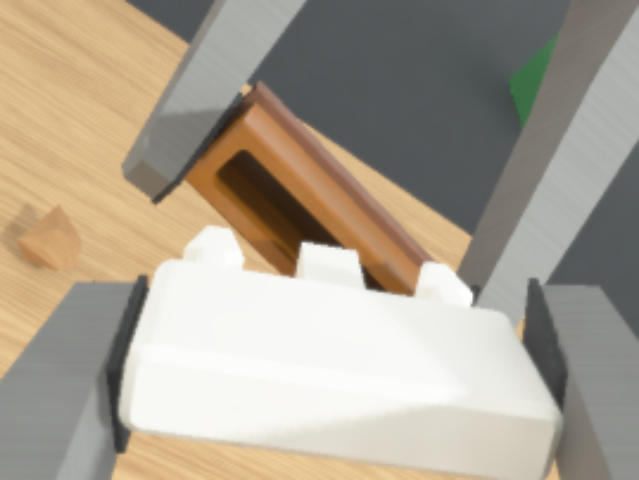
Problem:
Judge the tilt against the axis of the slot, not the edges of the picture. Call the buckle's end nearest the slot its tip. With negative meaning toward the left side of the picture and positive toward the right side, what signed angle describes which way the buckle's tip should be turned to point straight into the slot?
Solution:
+4°

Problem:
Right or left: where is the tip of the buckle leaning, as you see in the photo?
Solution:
left

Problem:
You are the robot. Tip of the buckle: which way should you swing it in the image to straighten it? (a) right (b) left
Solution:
a

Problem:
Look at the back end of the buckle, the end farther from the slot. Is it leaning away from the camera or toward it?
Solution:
Away

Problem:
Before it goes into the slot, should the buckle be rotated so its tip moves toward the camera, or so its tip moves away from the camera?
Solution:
It should be rotated so its tip moves away from the camera.

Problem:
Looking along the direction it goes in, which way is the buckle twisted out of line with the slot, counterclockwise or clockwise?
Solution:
It's twisted 35° counterclockwise out of line.

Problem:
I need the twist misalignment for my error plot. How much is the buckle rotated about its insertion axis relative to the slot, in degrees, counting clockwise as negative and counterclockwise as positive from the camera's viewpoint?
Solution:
35°

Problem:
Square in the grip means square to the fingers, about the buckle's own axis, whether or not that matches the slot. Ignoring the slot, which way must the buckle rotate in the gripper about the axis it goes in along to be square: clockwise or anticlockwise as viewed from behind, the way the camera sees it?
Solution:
anticlockwise
